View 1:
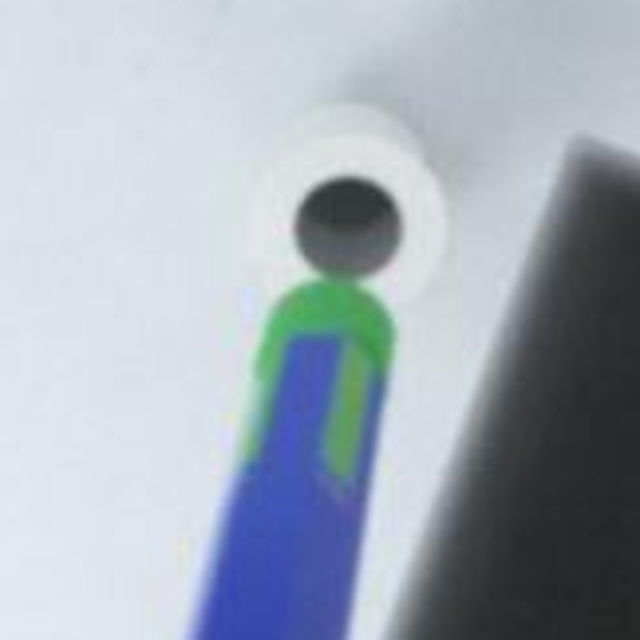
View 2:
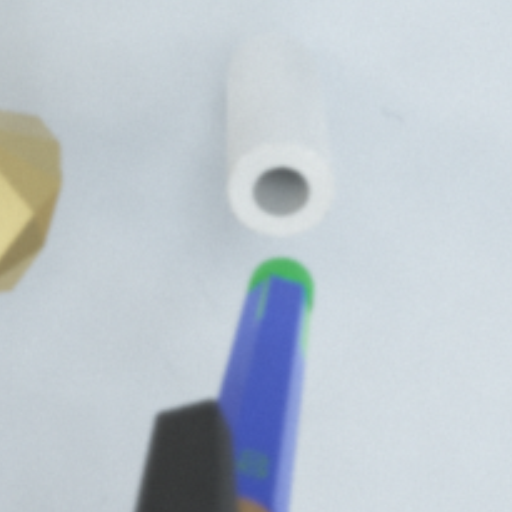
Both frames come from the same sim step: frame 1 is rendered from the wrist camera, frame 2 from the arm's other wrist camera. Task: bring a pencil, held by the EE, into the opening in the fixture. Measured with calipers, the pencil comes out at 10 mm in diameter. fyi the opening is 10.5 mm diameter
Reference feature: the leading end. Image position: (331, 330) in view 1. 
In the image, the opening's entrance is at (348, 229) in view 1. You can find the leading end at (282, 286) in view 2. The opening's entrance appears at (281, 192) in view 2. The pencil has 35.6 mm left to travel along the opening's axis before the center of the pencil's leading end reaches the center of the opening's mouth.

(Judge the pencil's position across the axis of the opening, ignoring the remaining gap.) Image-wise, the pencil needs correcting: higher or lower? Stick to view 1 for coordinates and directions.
Higher
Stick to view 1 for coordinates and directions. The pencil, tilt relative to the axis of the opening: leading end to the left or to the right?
right
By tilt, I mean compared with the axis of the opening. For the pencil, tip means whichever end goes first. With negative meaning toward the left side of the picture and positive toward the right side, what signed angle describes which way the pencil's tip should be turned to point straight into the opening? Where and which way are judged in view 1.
-5°
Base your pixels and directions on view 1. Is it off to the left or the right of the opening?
left
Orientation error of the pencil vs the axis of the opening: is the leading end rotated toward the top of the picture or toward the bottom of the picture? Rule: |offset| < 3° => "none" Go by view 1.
up
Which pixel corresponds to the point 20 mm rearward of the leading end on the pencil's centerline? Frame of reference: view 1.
(303, 459)
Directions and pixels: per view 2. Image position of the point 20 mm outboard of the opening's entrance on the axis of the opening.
(285, 252)
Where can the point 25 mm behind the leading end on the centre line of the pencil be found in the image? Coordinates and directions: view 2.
(270, 345)
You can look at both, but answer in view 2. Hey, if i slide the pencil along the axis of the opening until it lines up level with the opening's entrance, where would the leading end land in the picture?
(274, 173)
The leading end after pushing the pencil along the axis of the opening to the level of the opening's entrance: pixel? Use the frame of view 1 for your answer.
(333, 268)
